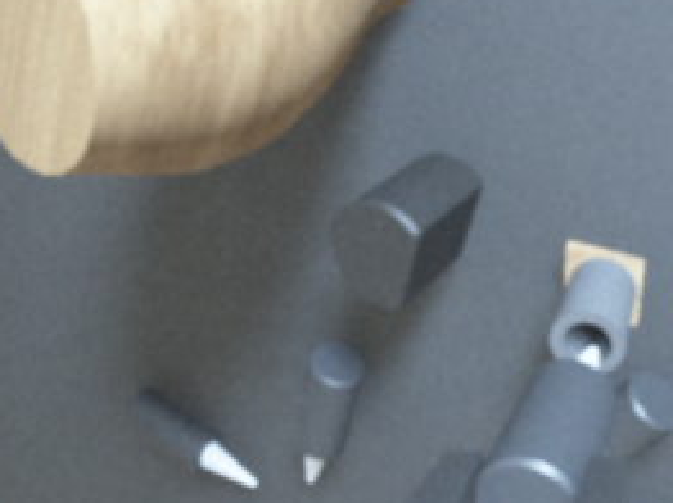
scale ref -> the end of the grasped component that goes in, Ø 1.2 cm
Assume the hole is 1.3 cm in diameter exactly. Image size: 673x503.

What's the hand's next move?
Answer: Tilt the grasped component's back end 4° to the right and 10° away from the viewer, pivoting on its tip. Shift the grasped component 1.8 mm to the left and 4.7 mm away from the viewer. Then slide it straight in.
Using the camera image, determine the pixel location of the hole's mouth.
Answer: [587, 343]
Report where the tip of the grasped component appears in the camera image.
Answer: [592, 351]
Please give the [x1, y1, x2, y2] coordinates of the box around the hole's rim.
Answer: [562, 322, 612, 364]
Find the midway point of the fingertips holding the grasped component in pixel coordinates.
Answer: [538, 477]
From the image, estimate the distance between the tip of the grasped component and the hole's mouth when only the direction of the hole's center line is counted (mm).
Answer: 9.2
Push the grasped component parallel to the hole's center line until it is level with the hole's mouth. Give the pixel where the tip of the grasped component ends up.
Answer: [597, 331]
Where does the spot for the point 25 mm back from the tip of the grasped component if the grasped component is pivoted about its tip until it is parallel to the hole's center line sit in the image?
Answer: [576, 415]
